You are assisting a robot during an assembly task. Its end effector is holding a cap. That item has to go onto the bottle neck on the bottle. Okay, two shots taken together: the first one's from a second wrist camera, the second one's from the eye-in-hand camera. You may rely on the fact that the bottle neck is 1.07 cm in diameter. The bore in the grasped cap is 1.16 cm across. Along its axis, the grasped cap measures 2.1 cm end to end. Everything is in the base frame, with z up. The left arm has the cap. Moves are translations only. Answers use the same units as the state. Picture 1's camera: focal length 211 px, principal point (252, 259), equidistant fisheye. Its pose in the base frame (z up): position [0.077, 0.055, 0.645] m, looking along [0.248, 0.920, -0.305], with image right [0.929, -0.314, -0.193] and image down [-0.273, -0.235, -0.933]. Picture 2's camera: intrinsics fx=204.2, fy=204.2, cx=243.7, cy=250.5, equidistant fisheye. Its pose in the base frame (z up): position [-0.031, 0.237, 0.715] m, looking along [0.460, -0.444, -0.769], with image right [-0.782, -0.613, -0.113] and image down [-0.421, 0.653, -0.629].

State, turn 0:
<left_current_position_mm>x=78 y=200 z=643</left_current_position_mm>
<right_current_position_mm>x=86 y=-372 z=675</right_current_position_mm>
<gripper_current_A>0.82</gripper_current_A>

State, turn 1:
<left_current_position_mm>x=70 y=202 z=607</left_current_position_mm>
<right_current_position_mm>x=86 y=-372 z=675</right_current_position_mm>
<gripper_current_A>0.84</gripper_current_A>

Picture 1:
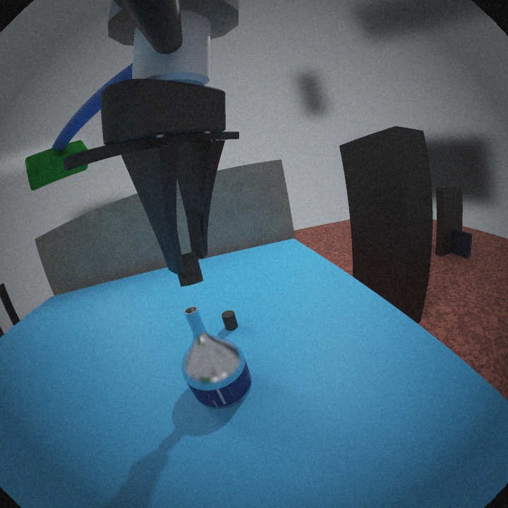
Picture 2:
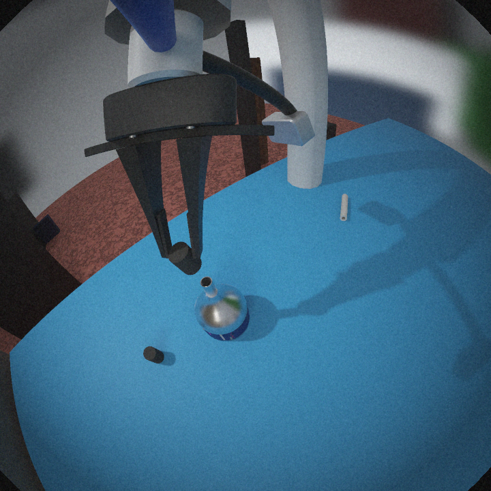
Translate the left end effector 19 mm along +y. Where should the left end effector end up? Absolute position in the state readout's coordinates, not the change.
x=70 y=221 z=607

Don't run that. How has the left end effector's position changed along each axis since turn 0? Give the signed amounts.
x=-8 y=2 z=-36
